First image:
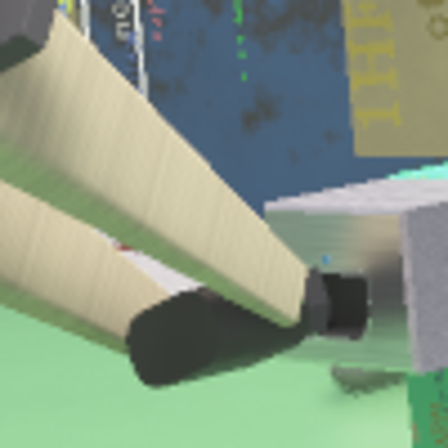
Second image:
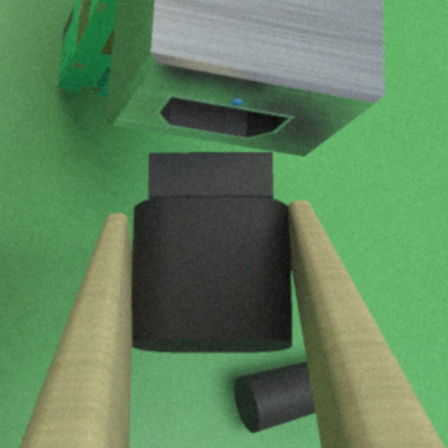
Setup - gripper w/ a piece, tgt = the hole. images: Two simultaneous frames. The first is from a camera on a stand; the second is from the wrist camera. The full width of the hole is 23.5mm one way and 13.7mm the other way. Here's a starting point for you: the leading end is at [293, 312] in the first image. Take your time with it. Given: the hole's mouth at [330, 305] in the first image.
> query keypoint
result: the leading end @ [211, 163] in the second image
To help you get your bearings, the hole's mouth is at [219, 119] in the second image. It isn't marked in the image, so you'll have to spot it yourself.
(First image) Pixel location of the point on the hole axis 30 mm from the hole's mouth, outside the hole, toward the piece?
[223, 330]
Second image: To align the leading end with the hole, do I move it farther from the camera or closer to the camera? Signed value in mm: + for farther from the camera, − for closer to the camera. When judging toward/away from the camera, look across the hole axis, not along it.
+0.6
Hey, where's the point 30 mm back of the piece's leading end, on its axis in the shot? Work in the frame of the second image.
[211, 320]
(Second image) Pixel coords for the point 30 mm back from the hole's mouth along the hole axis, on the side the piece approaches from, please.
[212, 270]
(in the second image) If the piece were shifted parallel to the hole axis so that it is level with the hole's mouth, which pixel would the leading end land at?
[213, 118]
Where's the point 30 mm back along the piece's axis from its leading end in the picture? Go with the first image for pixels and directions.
[188, 336]
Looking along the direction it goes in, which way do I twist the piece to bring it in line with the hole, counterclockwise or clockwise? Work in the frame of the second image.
Twist it 20° clockwise.
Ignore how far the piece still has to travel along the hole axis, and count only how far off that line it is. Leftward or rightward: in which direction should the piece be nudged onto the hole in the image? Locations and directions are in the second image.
Rightward
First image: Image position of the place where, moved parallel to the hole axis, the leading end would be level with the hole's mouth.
[326, 304]
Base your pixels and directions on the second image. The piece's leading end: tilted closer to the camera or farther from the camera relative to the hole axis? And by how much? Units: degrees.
0 deg
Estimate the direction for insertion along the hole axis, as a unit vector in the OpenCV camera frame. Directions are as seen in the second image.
[0.05, -0.94, 0.35]
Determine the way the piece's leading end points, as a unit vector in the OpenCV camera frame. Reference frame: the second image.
[0.01, -0.94, 0.35]
